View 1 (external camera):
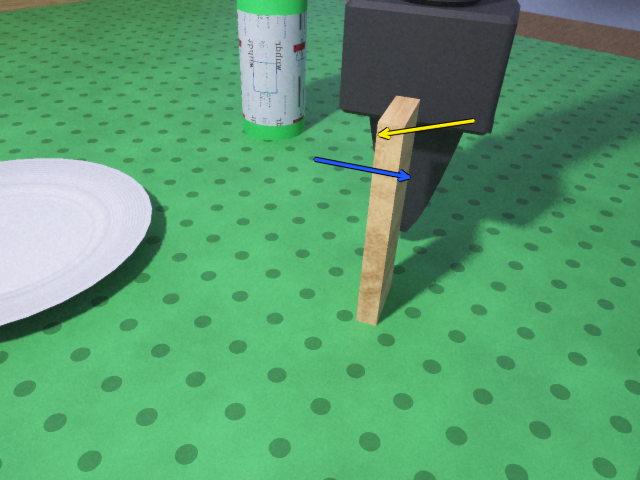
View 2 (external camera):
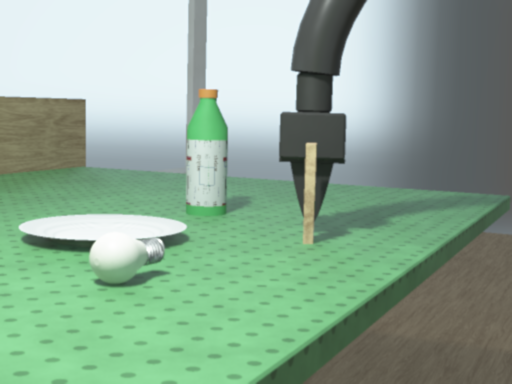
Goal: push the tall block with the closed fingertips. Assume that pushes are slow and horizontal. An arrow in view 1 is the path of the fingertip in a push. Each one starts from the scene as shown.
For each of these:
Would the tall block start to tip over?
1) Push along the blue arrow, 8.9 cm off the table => Yes.
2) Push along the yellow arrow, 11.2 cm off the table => Yes.
